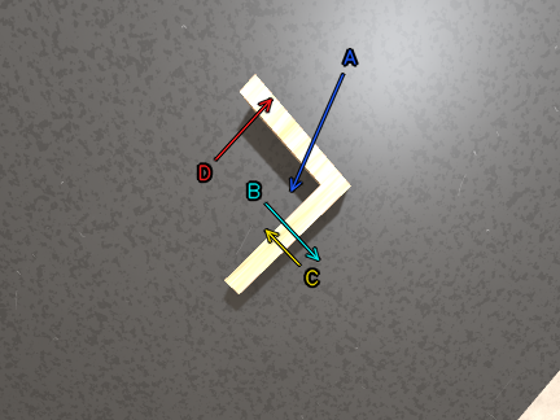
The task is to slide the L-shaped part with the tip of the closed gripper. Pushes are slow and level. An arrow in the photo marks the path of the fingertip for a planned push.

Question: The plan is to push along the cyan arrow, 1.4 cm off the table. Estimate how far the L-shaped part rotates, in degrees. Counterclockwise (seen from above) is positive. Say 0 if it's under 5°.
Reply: 20
